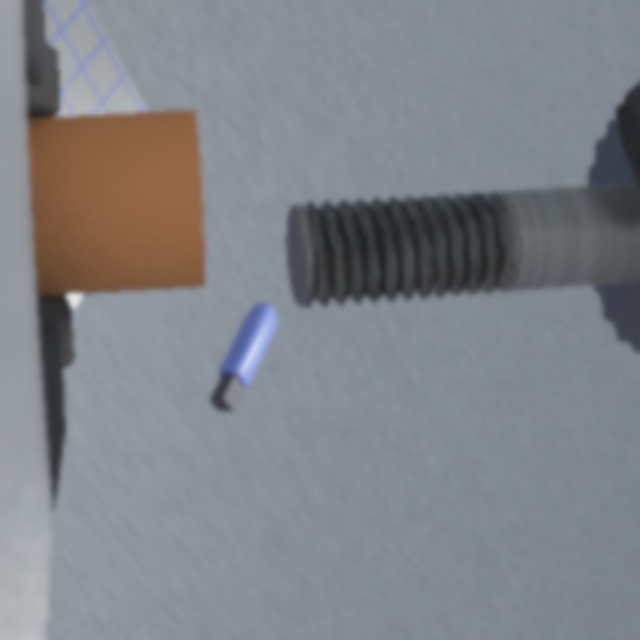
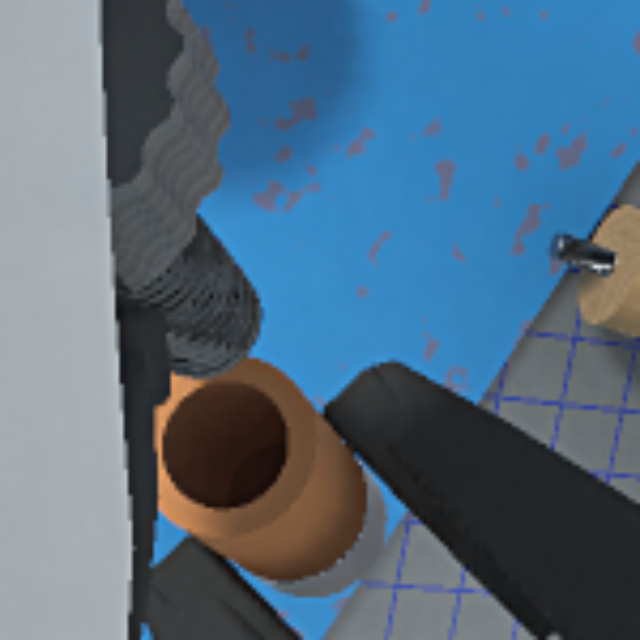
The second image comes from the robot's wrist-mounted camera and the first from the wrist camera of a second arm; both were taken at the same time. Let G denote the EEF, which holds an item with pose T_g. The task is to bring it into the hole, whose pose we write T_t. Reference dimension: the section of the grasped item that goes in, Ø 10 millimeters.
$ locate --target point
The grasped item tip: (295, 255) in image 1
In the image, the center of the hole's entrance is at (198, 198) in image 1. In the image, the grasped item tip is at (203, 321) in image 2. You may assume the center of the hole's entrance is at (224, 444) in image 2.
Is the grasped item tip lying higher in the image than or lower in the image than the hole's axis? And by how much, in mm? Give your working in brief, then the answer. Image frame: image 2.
Tip at (203, 321), hole at (224, 444)
Gap along the axis ≈ 8.7 mm
Pushed straight in, it lands at (229, 350)
Its miss has a component of 93.9 px up in the image
Scale that way ≈ 11.79 px/mm
Offset = 93.9 / 11.79 = 8.0 mm
Answer: higher, 8.0 mm

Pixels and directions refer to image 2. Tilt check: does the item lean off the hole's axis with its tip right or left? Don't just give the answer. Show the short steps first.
Tip at (203, 321)
20 mm back along its center line: (120, 228)
If it were straight, that would be at (133, 241)
The difference has a component of 14.4 px left
At about 13.77 px/mm, that's 14.4 / 13.77 = 1.0 mm
Its back end leans asin(1.0 / 20) = 3° that way, so its tip points right
Answer: right

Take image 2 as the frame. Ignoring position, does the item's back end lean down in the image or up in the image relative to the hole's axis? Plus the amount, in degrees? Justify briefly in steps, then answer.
Tip at (203, 321)
20 mm back along its center line: (120, 228)
If it were straight, that would be at (133, 241)
The difference has a component of 13.3 px up in the image
At about 13.8 px/mm, that's 13.3 / 13.8 = 1.0 mm
Its back end leans asin(1.0 / 20) = 3° that way, so its tip points down in the image
Answer: up, 3°

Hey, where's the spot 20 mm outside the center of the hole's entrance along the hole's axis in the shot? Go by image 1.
(424, 186)

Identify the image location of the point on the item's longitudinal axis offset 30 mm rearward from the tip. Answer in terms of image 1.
(597, 235)

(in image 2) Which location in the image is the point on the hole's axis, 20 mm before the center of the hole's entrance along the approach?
(159, 384)

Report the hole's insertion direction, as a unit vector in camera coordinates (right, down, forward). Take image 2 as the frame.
[0.06, 0.37, 0.93]

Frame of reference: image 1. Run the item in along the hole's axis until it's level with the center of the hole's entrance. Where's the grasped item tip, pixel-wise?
(199, 261)

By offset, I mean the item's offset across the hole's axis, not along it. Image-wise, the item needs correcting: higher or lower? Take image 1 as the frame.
Higher

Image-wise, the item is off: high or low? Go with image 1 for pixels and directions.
Low
